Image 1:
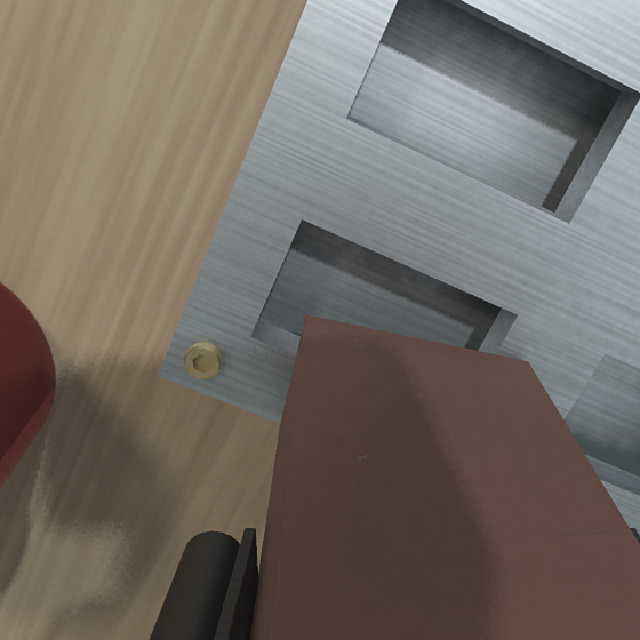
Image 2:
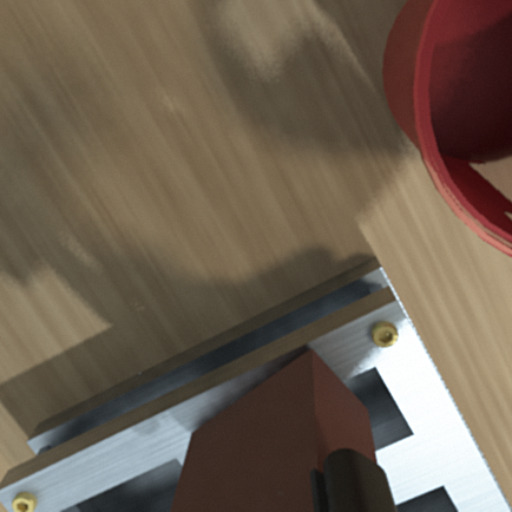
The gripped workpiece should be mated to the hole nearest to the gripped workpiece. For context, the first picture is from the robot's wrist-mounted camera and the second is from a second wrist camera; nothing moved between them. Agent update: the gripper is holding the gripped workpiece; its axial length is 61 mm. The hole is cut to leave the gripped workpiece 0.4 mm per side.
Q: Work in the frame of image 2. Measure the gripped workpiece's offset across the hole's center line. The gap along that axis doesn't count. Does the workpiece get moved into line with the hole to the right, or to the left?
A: right
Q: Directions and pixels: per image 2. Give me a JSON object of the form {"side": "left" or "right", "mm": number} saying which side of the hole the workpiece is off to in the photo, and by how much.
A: {"side": "left", "mm": 10.0}
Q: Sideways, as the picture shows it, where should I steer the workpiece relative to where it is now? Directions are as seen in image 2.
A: Further right
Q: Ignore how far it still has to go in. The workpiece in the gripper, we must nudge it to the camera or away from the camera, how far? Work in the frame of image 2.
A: Away from the camera, 4.6 mm.
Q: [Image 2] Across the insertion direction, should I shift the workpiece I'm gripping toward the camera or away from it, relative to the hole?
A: I should shift it away from the camera.
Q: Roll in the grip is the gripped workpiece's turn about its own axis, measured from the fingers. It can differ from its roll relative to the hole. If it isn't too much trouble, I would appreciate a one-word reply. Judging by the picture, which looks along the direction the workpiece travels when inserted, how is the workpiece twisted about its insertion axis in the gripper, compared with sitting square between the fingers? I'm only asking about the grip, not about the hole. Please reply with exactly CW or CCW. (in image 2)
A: CW
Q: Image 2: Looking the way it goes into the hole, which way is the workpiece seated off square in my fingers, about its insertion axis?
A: Clockwise
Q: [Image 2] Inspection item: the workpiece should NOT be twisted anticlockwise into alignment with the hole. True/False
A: True
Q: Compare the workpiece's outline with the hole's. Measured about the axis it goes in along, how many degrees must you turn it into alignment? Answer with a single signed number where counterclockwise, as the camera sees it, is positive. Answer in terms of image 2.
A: -11 degrees
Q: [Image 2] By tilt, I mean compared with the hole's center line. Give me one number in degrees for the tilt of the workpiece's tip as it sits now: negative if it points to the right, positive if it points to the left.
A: -2°
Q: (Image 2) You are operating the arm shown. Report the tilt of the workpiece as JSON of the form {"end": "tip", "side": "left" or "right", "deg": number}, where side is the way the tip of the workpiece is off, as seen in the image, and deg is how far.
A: {"end": "tip", "side": "right", "deg": 2}
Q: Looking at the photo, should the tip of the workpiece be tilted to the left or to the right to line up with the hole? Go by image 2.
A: To the left.
